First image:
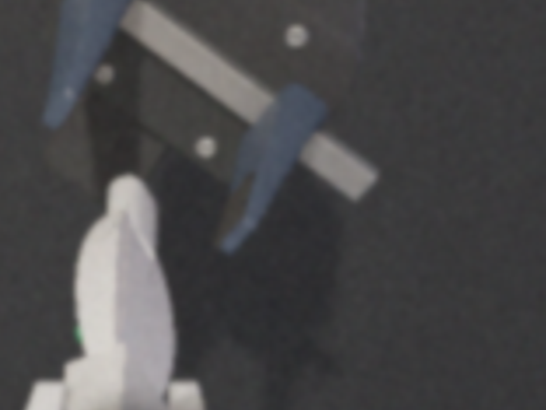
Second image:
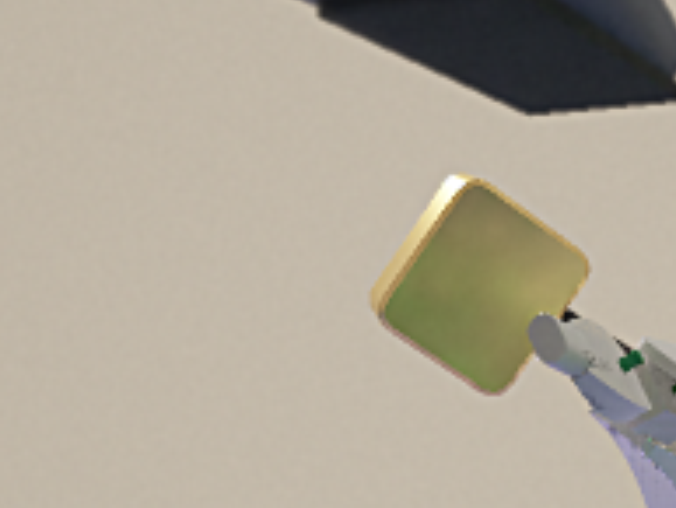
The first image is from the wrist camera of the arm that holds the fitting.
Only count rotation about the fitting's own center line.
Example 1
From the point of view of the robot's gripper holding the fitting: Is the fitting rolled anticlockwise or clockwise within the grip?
Anticlockwise
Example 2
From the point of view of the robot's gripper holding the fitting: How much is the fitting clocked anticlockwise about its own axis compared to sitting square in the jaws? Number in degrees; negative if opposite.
26
